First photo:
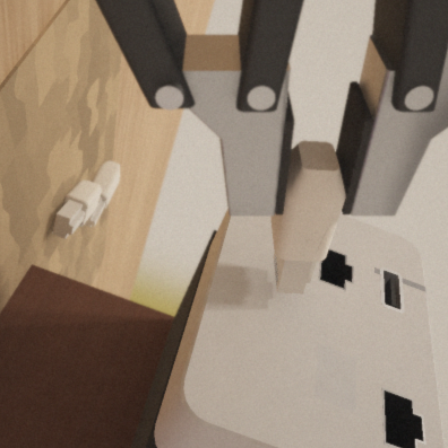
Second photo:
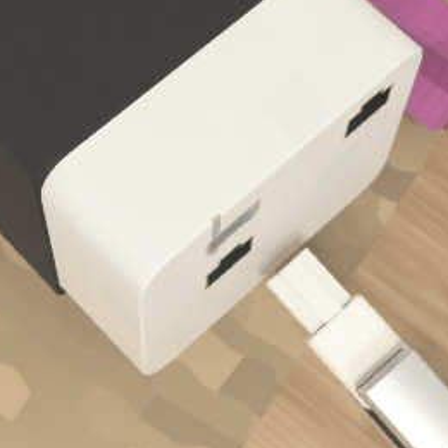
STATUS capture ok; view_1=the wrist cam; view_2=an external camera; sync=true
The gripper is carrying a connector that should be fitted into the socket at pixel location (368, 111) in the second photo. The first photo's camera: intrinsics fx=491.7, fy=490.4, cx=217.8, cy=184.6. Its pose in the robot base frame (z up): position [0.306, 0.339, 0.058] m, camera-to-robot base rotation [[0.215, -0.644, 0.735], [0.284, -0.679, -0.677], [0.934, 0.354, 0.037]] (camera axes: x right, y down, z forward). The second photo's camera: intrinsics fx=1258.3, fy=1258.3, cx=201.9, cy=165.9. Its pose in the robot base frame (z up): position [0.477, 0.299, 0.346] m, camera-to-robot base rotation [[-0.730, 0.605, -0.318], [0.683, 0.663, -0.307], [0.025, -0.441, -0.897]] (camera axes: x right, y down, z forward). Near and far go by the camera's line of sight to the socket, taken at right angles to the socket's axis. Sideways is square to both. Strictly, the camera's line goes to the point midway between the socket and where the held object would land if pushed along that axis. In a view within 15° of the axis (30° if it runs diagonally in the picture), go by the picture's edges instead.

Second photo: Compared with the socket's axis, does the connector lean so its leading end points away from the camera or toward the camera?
toward
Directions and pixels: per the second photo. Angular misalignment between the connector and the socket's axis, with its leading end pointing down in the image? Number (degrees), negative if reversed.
-4
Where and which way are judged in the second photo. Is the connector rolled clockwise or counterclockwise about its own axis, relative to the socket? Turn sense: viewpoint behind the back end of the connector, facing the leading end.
counterclockwise
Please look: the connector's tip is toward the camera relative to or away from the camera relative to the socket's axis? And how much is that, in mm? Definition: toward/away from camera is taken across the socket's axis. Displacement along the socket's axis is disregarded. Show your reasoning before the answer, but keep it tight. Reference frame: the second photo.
The second photo: leading end at [285, 266], socket at [368, 111]
The first photo: leading end at [287, 275], socket at [399, 420]
Let g be the gap along the axis, d the offset away from the second photo's camera, and s the offset downward in the second photo
s ≈ 35.9 mm
In the second photo it looks 9.5 mm out along the axis: 0.97 g + 0.24 d - 0.02 s = 9.5
In the first photo it looks -2.4 mm out along the axis: 0.64 g - 0.72 d + 0.26 s = -2.4
Solving: g = 5.3 mm, d = 21.0 mm
=> away, 21.0 mm
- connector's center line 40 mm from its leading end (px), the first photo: [318, 156]
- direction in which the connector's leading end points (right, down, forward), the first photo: [-0.06, 0.73, 0.68]
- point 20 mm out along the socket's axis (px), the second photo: [440, 176]
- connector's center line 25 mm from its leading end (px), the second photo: [362, 351]
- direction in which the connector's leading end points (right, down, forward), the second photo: [-0.67, -0.74, 0.09]
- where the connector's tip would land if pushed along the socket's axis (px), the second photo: [269, 250]
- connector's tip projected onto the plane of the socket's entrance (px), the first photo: [280, 285]
